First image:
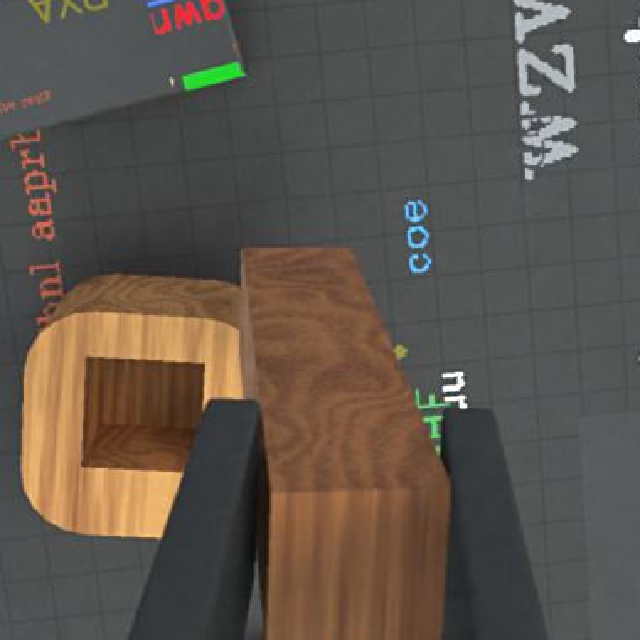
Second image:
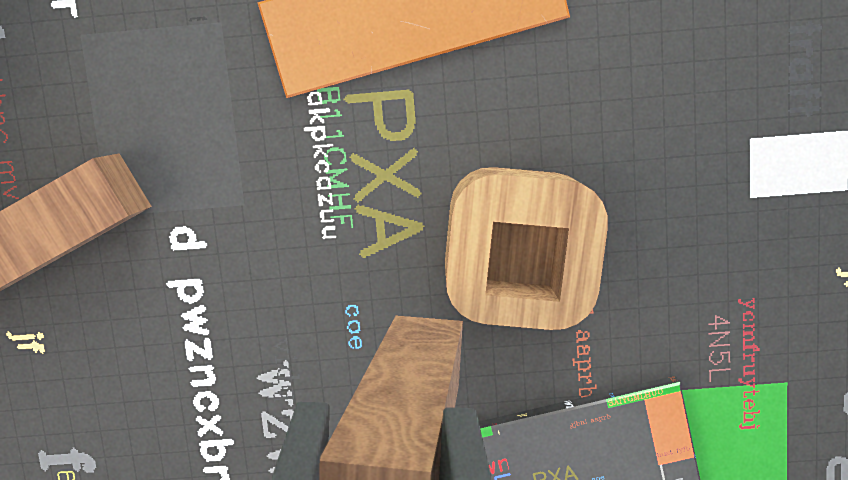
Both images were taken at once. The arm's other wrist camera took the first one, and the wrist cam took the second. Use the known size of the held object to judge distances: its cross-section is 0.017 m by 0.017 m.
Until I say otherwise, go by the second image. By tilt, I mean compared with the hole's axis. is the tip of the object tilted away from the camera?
yes
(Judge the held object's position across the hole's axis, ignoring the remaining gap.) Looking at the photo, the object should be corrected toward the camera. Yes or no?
Yes
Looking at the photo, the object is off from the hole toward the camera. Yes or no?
No
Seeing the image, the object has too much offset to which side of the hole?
The left
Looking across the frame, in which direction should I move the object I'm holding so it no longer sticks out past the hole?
To the right.
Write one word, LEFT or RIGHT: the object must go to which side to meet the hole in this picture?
RIGHT
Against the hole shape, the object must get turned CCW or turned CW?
CW
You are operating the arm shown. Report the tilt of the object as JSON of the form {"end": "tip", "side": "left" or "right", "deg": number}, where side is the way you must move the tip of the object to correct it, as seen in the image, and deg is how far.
{"end": "tip", "side": "left", "deg": 5}
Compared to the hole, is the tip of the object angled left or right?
Right.
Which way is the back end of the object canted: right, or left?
It's canted left.
